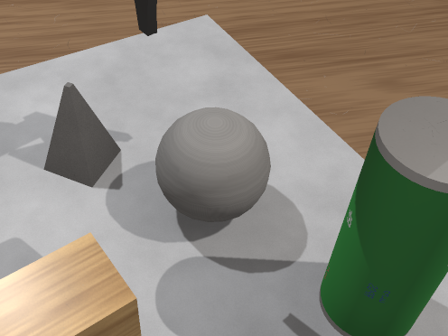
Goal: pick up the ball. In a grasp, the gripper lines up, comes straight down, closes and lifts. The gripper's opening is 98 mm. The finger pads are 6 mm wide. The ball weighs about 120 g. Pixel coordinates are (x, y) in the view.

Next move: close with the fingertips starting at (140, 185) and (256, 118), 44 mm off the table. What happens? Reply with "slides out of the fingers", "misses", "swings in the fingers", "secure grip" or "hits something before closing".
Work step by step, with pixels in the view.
Way in: clear.
The fingers overlap it by 29 mm from their tips.
Width at the pads: 70 mm
Once gripped, the pads press on it about 20° from head-on.
Weight: about 120 g
Center of mass: (212, 164), 9 mm horizontally from the middle of where it's gripped
The pads can hold that.
Answer: secure grip
